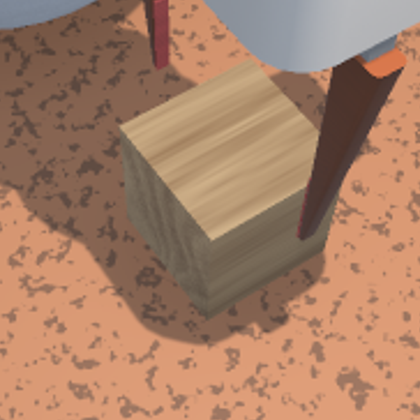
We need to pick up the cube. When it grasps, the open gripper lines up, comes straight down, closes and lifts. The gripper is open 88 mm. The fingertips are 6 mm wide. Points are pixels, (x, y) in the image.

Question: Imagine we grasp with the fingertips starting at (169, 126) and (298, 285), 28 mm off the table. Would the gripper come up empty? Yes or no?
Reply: No
